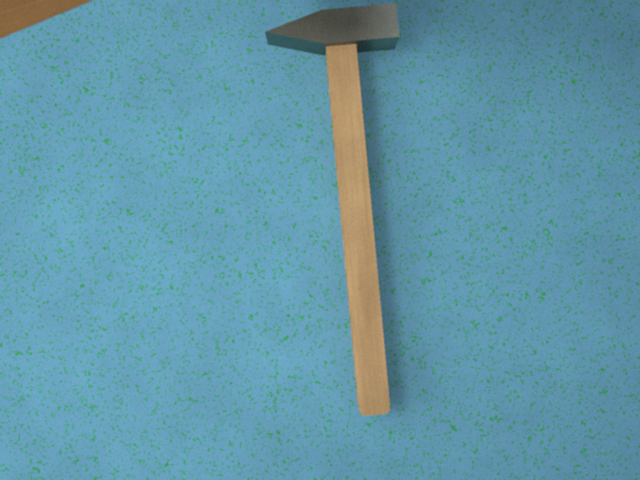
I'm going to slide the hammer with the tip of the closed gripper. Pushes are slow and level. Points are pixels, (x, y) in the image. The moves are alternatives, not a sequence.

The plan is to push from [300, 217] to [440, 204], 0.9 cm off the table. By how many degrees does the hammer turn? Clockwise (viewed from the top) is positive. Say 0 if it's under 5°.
-34

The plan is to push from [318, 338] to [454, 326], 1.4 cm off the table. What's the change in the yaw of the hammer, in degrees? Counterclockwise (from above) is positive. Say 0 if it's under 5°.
21

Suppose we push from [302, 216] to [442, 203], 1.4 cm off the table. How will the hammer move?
It slides, and turns counterclockwise by about 35° (seen from above).

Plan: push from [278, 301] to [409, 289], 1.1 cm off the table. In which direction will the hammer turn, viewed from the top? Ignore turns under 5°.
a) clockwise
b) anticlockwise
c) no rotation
b
